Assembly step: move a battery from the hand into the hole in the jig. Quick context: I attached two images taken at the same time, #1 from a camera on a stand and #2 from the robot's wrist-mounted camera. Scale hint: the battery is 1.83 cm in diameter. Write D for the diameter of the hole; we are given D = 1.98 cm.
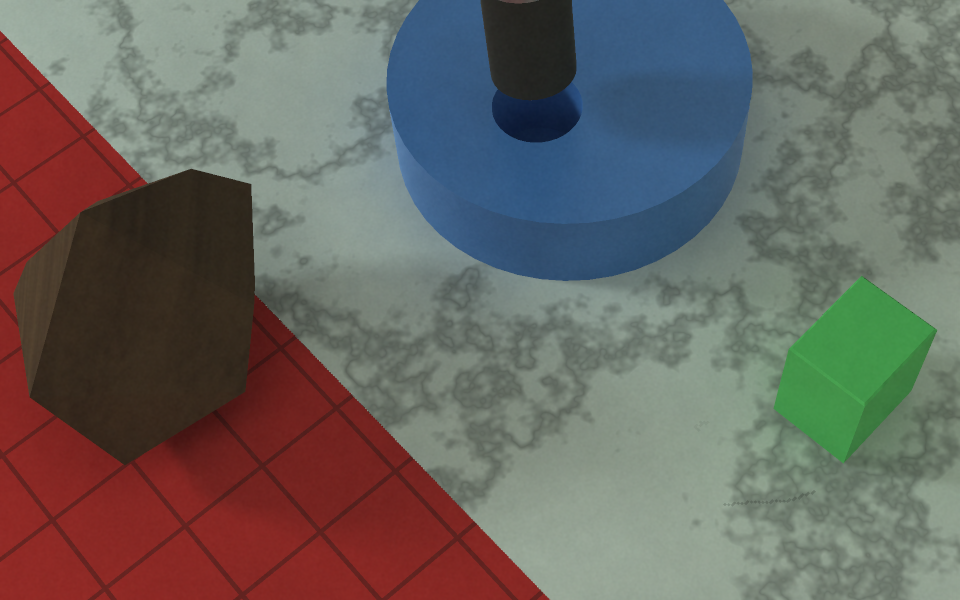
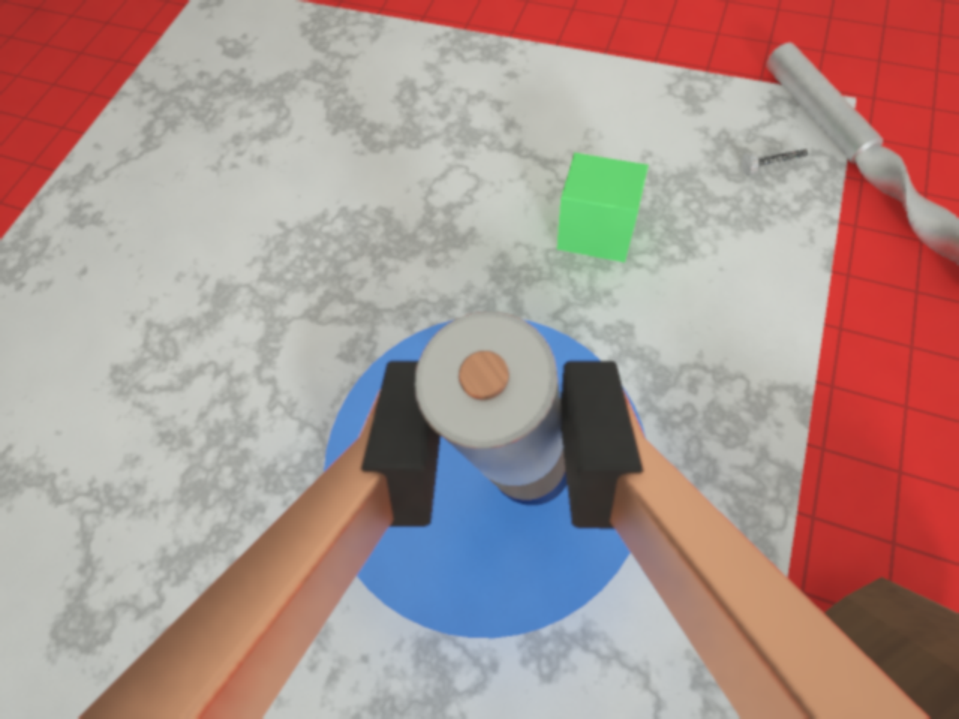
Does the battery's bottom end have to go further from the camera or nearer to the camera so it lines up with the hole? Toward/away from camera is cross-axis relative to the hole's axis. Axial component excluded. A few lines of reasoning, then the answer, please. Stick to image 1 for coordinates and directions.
Image 1: leading end at [533, 70], hole at [537, 105]
Image 2: leading end at [526, 458], hole at [530, 464]
Let g be the gap along the axis, d the offset away from image 1's camera, and s the offset to the right in image 1
s ≈ -0.4 mm
In image 1 it looks 7.4 mm out along the axis: 0.62 g + 0.79 d = 7.4
In image 2 it looks -1.1 mm across the axis (right is positive): -0.84 d - 0.54 s = -1.1
Solving: g = 9.9 mm, d = 1.6 mm
Final answer: nearer
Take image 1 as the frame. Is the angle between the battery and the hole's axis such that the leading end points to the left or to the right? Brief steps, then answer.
Leading end at [533, 70]
10 mm back along its center line: [529, 35]
If it were straight, that would be at [532, 39]
The difference has a component of 2.4 px to the left
At about 4.85 px/mm, that's 2.4 / 4.85 = 0.5 mm
Its rear end leans asin(0.5 / 10) = 3° that way, so its leading end points to the right
Final answer: right
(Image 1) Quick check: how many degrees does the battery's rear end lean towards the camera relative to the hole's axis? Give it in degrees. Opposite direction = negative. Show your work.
If it were straight, the battery would be seen about 39° from end-on
It's seen about 46° from end-on
Its rear end leans 46 - 39 = 7° further from the camera, so its leading end points nearer to the camera
Final answer: -7
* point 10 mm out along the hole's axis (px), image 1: [535, 76]
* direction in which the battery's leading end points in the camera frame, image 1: [0.11, 0.60, 0.79]
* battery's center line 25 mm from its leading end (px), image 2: [515, 437]
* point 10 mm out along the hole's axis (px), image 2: [531, 453]
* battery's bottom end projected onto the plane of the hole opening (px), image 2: [526, 469]
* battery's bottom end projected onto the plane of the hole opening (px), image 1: [534, 100]
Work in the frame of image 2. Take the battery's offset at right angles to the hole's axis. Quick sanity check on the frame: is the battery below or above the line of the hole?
Below
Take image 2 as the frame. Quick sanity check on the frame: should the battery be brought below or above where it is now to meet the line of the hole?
Above
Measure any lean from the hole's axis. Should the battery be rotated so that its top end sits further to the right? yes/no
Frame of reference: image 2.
yes
